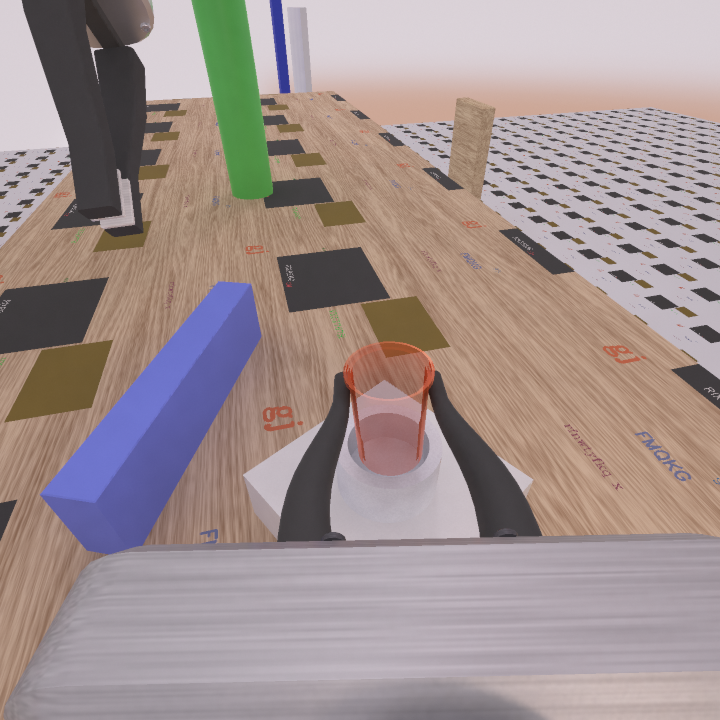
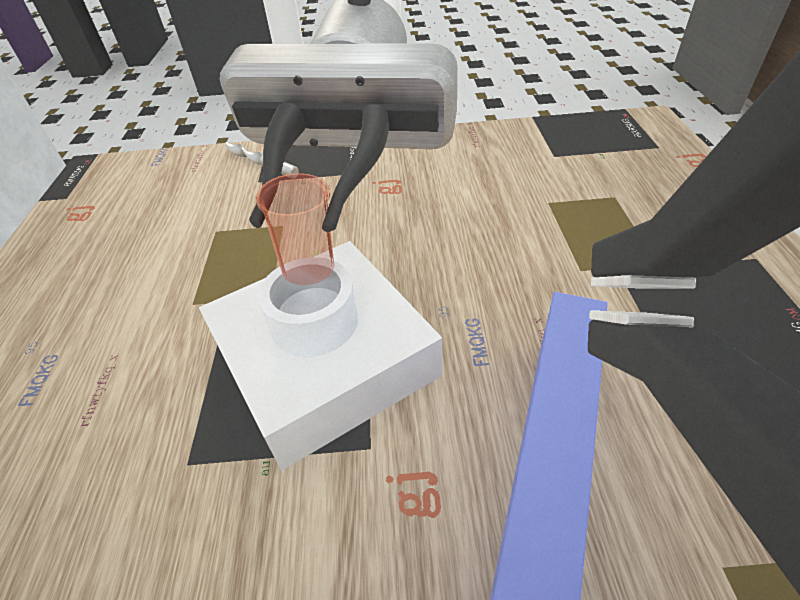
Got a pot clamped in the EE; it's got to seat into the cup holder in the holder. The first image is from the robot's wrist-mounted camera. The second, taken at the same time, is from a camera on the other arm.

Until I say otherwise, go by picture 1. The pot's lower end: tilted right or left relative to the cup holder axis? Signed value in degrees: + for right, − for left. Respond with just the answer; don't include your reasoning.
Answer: 3
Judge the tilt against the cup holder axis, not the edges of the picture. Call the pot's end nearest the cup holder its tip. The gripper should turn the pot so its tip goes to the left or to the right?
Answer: So the tip goes to the left.
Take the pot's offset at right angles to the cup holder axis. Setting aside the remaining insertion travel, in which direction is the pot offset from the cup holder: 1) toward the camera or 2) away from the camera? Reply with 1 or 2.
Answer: 1
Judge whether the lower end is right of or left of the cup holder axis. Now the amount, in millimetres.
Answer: right, 1.0 mm
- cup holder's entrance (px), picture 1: (388, 442)
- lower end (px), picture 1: (390, 448)
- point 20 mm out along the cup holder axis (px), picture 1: (389, 411)
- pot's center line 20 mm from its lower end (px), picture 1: (389, 416)
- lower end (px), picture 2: (308, 266)
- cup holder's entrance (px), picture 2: (305, 288)
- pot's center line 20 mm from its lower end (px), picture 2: (301, 236)
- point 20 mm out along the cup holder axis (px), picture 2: (297, 259)
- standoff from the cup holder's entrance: 6.8 mm
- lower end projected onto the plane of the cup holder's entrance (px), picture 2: (310, 276)
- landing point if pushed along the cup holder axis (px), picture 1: (389, 458)
